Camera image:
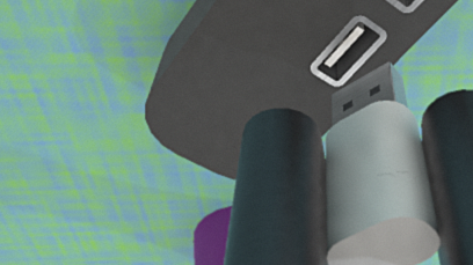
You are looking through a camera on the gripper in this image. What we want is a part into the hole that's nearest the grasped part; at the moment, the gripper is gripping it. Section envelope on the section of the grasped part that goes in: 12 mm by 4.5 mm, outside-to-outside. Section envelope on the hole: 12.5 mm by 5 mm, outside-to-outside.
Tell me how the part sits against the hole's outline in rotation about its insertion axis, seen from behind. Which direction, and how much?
Clockwise, 16.9 degrees

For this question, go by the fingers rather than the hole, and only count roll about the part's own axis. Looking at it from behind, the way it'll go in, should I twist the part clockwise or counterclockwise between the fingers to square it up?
clockwise

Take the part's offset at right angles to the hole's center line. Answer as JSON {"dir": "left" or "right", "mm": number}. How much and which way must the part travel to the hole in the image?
{"dir": "left", "mm": 3}

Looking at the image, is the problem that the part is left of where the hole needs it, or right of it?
It's right of it.

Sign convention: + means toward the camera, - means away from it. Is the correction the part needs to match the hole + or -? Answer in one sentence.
The correction is +.

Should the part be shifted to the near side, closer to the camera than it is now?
Yes

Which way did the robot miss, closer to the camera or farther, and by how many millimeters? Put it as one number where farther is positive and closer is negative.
+3 mm
